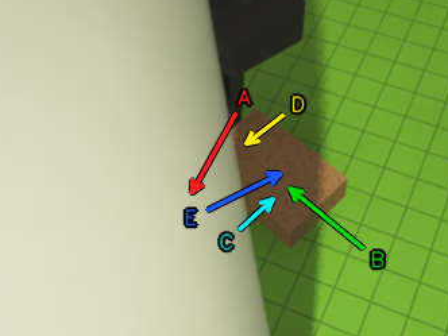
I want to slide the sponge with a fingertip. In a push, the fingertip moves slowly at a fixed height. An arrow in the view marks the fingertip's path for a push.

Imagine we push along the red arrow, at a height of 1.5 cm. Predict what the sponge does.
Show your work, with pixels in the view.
The push goes from [235, 114] to [192, 192].
In the view, it goes mostly down.
The center of mass is at [273, 176].
The push's line passes left of the center of mass.
Pushing down, left of the center of mass, turns it counterclockwise.
Answer: It slides, and turns counterclockwise by about 20° (seen from above).
